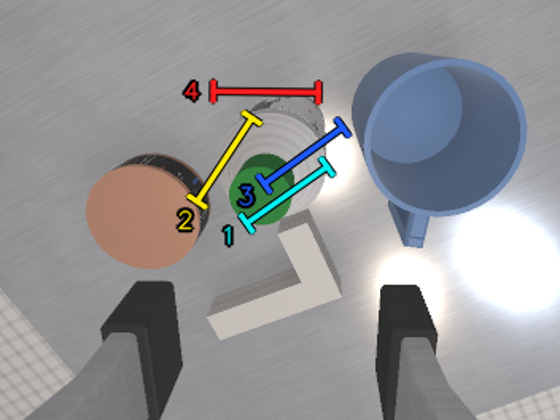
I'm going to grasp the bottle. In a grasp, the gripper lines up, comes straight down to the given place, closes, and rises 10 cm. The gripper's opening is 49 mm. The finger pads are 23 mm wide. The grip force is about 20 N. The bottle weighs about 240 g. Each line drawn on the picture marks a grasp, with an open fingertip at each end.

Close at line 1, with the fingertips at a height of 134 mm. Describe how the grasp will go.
It's held firmly, and lifts cleanly.
